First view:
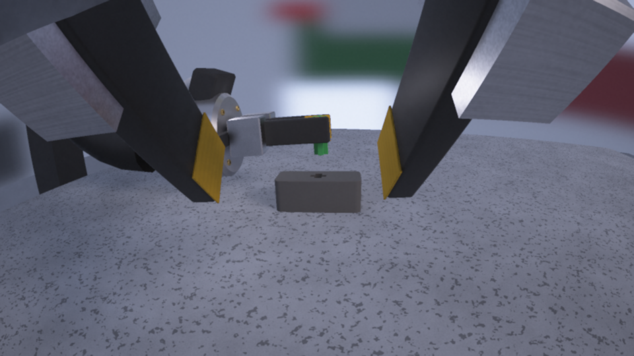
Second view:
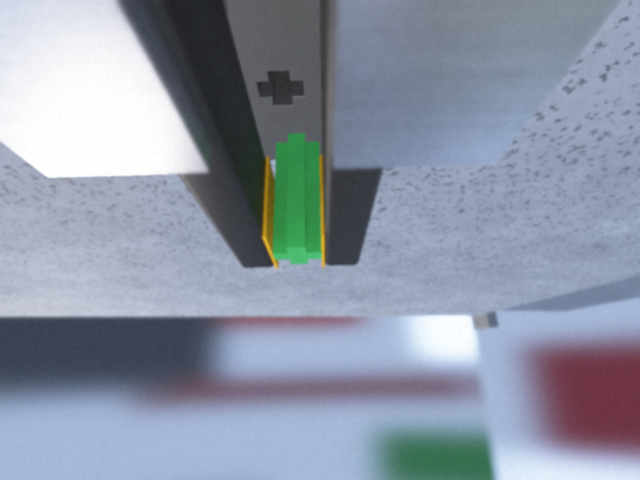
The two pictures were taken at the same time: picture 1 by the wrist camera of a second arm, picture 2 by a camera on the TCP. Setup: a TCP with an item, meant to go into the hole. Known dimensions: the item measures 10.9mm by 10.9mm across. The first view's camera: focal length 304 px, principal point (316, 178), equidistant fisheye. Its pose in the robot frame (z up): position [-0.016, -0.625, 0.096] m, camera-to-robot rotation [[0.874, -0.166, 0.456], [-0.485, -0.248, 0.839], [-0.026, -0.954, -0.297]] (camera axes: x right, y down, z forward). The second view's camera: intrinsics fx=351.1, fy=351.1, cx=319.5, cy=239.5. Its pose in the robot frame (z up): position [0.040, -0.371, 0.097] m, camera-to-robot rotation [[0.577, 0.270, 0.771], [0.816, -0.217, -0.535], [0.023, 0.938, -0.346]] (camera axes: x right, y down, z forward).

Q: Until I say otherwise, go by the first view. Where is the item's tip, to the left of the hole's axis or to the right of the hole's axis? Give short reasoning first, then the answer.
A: Leading end at (321, 153), hole at (318, 175)
Gap along the axis ≈ 16.8 mm
Pushed straight in, it lands at (321, 174)
Its miss has a component of 3.6 px to the right
Scale that way ≈ 1.24 px/mm
Offset = 3.6 / 1.24 = 2.9 mm
So: right

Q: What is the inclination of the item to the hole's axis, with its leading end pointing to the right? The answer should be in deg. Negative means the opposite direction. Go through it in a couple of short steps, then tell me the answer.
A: Leading end at (321, 153)
30 mm back along its center line: (318, 116)
If it were straight, that would be at (320, 116)
The difference has a component of 1.6 px to the left
At about 1.29 px/mm, that's 1.6 / 1.29 = 1.2 mm
Its tail end leans asin(1.2 / 30) = 2° that way, so its leading end points to the right
So: +2

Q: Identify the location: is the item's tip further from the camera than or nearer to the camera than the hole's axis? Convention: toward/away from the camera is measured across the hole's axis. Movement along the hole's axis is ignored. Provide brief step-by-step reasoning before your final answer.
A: The first view: leading end at (321, 153), hole at (318, 175)
The second view: leading end at (298, 147), hole at (281, 89)
Let g be the gap along the axis, d the offset away from the first view's camera, and s the offset to the right in the first view
s ≈ 2.9 mm
In the first view it looks 17.3 mm out along the axis: 0.96 g + 0.29 d = 17.3
In the second view it looks 4.7 mm across the axis (right is positive): 0.98 d + 0.22 s = 4.7
Solving: g = 16.8 mm, d = 4.1 mm
So: further

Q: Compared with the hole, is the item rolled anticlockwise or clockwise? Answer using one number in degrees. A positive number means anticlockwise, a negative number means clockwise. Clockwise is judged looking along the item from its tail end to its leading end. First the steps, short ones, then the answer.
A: Across its leading end, its midline runs from (314, 154) to (328, 153)
Matched to the hole, that would run from (314, 154) to (328, 153)
So it's rolled about 0°
So: 0
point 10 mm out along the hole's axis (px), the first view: (318, 163)
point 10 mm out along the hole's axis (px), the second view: (280, 120)
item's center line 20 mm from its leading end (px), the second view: (298, 216)
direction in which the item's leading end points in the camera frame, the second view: [-0.02, -0.92, 0.39]
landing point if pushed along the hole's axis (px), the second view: (298, 95)
